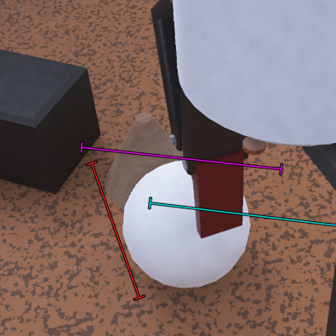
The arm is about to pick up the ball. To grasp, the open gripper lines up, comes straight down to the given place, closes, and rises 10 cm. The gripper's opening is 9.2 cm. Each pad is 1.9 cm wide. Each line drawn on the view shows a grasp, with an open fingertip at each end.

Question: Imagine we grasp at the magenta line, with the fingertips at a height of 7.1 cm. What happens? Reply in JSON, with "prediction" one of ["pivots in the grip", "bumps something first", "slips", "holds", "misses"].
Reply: {"prediction": "misses"}
